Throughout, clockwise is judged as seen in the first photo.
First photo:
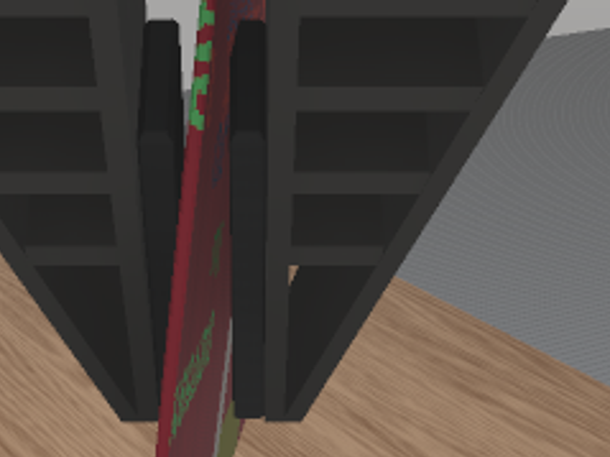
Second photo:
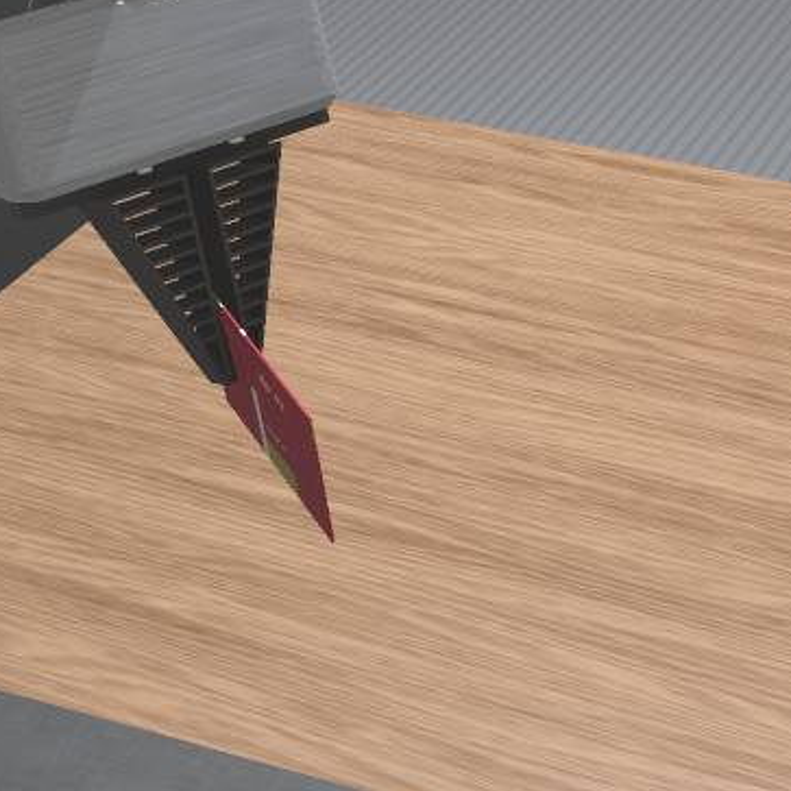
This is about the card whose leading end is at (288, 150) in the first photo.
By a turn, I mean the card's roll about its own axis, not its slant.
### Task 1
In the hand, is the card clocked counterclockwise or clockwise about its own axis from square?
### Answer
Clockwise
